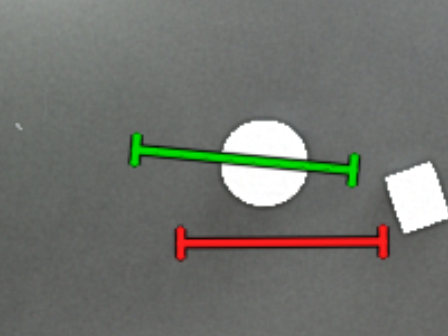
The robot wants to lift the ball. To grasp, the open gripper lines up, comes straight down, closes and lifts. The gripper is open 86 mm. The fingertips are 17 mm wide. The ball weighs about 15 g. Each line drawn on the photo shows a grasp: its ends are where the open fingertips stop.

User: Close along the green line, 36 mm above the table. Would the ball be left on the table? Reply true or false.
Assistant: true
